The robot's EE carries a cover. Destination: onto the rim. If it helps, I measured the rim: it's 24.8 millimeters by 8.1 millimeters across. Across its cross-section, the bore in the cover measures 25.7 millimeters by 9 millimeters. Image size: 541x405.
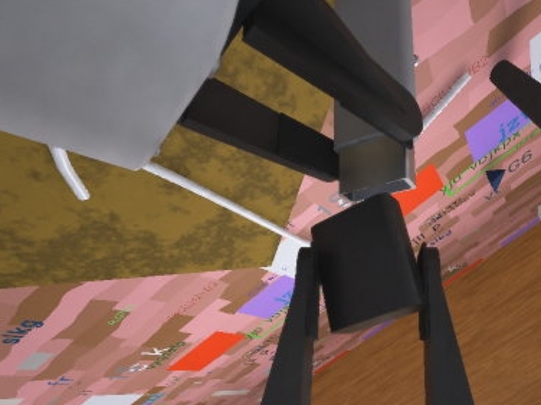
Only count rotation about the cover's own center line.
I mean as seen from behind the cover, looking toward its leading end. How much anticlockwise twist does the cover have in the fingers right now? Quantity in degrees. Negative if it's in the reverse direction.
28
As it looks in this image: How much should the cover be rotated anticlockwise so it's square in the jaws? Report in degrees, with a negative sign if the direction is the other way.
-28
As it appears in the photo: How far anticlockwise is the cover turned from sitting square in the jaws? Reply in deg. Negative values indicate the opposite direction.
28
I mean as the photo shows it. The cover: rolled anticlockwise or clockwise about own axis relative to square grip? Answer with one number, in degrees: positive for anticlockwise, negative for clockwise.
28
